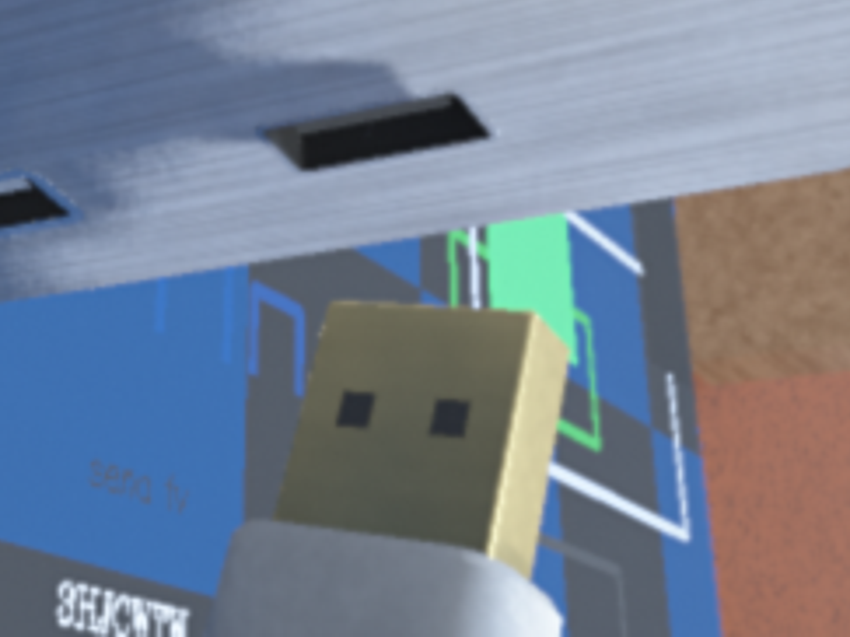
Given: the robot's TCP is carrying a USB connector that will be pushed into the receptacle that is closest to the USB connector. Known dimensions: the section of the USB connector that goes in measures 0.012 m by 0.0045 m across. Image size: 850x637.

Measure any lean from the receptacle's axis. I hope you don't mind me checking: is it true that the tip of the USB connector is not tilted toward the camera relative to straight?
No

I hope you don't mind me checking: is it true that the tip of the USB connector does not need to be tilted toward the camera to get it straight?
Yes

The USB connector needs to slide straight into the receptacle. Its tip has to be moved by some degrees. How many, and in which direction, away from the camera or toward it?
5 degrees, away from the camera.

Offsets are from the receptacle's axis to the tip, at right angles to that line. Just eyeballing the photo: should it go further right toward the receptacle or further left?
It should go further left.

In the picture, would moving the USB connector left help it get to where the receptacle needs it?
Yes

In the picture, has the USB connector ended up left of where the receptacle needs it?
No

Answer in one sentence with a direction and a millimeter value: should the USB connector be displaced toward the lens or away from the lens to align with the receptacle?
It should be displaced 2.6 mm away from the lens.

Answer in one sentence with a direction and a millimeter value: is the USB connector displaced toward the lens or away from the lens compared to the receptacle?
It is displaced 2.6 mm toward the lens.

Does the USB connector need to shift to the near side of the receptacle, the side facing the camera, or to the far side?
far

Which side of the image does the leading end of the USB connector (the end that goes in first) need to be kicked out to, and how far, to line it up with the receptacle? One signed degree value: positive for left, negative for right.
9°

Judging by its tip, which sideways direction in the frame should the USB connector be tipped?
Left
